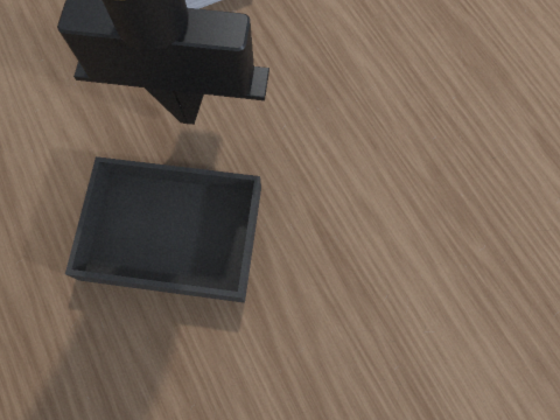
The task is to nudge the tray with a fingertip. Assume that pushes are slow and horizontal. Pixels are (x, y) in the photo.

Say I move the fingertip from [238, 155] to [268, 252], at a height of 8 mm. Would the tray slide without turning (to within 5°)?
No.

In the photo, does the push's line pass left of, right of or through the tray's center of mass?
Right of it

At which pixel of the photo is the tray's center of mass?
[170, 230]

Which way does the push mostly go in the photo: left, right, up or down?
down
